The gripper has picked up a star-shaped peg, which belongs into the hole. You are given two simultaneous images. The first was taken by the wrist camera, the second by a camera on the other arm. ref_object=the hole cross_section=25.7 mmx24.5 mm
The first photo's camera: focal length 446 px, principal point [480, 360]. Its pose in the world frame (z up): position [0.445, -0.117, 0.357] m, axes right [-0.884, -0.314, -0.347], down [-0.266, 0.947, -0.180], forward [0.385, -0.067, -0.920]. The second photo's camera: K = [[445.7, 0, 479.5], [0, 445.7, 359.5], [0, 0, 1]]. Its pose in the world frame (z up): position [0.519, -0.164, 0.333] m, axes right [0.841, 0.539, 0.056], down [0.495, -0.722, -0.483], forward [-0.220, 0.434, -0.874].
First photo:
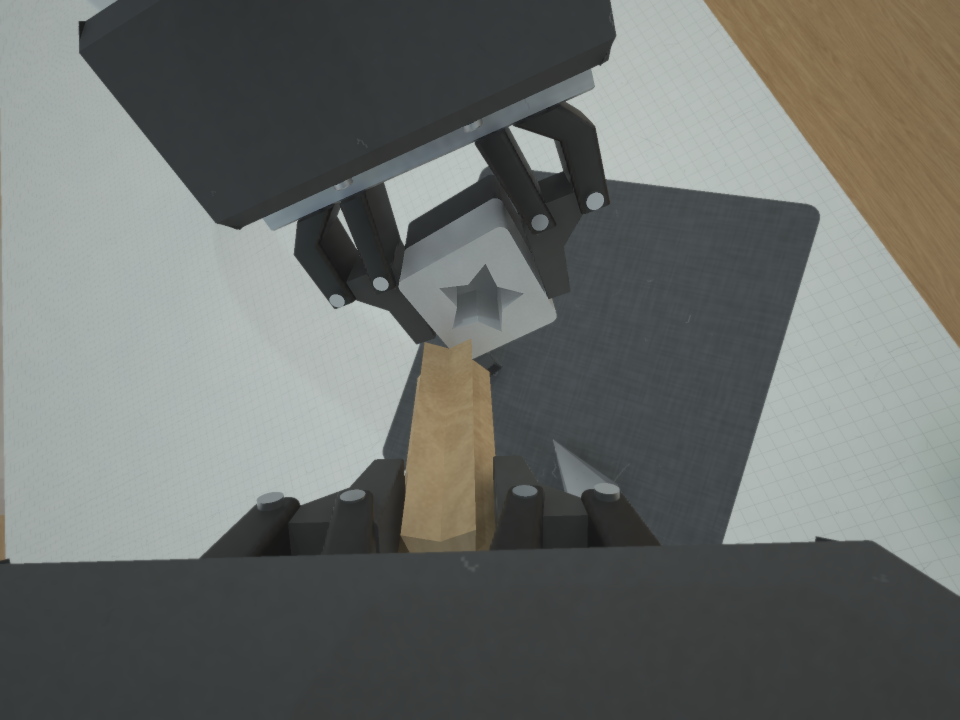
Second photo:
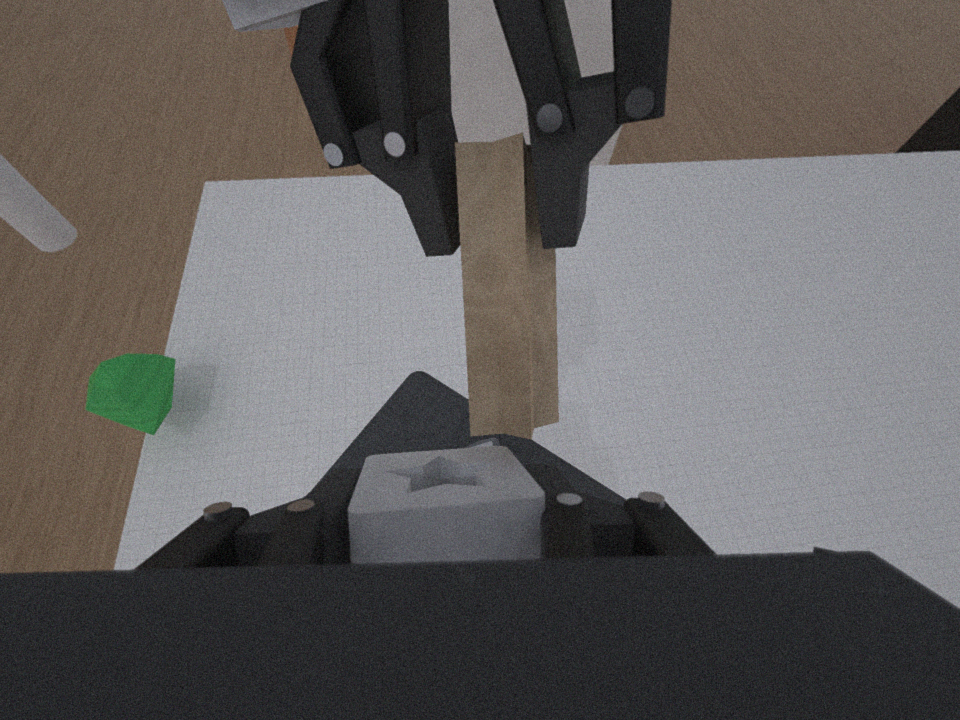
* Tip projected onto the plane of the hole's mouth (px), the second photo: [510, 452]
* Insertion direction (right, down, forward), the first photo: [-0.05, -0.67, 0.74]
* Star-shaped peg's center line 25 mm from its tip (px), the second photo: [506, 326]
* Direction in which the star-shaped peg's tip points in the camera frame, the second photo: [0.05, 0.99, 0.16]
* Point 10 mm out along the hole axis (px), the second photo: [441, 428]
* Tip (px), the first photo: [452, 365]
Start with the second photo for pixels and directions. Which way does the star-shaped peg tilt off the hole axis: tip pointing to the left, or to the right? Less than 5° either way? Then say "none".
none
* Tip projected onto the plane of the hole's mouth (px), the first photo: [452, 351]
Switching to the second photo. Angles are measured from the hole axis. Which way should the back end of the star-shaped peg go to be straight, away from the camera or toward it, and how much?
Away from the camera, 5 degrees.
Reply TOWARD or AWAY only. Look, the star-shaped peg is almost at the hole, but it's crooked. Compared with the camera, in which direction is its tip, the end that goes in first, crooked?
AWAY
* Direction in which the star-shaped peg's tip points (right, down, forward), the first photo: [-0.03, -0.60, 0.80]
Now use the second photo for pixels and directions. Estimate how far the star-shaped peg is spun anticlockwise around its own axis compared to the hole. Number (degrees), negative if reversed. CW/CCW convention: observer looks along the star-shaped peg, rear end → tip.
-25
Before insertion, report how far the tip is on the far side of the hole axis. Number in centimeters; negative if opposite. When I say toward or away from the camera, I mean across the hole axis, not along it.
1.46
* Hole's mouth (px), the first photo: [480, 302]
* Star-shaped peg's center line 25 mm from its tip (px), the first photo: [450, 420]
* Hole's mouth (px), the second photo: [443, 472]
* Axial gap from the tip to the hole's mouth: 0.71 cm
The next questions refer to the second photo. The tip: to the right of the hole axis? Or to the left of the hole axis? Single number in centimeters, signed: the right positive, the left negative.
1.62
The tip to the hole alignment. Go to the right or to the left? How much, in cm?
Left, 1.62 cm
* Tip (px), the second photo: [510, 424]
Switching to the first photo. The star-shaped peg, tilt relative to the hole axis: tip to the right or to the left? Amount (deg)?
Right, 1°
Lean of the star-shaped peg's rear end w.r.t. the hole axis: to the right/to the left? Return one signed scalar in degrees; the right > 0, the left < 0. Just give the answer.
-1
